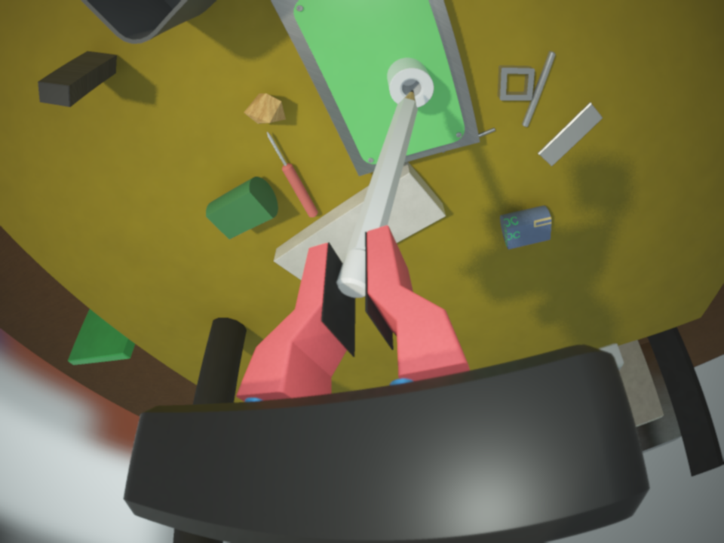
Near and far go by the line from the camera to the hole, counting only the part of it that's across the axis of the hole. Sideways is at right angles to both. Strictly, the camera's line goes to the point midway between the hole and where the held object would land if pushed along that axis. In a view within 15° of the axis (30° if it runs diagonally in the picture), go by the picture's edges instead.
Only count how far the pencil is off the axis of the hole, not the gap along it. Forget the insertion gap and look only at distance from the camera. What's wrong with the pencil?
Too close to the camera.
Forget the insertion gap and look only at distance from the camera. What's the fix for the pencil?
Move it away from the camera.
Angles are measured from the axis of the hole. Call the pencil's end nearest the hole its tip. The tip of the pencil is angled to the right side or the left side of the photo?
It is angled to the right side.
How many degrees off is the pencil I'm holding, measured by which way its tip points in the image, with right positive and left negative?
16°
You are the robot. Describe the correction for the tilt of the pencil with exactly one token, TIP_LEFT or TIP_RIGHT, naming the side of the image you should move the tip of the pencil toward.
TIP_LEFT
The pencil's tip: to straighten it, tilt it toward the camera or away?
Away, by 2°.
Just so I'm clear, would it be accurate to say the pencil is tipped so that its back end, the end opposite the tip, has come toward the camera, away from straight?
No
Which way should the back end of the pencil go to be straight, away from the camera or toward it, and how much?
Toward the camera, 2 degrees.
